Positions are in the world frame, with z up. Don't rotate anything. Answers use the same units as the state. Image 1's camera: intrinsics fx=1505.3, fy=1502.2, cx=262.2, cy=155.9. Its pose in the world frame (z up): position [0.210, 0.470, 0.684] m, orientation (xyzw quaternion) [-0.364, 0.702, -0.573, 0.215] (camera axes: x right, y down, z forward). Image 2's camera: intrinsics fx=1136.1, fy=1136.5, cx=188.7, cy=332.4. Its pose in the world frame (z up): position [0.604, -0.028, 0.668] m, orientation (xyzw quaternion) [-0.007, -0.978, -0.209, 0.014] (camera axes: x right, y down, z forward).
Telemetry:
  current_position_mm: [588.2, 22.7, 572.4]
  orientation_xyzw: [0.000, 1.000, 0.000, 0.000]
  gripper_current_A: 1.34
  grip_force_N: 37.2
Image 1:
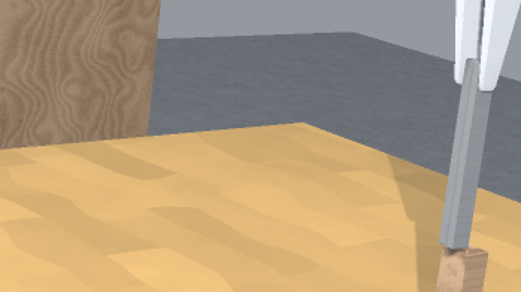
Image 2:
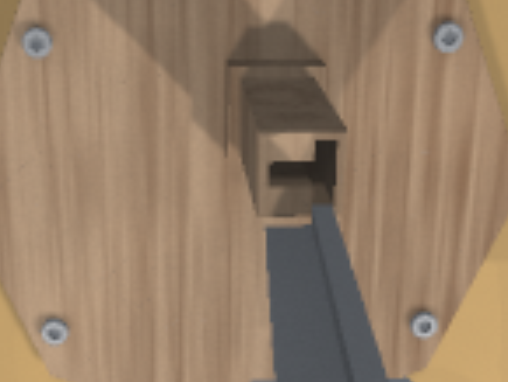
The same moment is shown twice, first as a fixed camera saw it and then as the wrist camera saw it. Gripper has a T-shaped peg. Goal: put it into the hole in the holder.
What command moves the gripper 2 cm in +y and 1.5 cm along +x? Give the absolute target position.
[603.2, 42.7, 572.4]
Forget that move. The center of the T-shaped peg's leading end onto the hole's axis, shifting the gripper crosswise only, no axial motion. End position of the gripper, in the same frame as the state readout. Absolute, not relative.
[587.7, 13.8, 572.4]
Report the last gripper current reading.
1.34 A
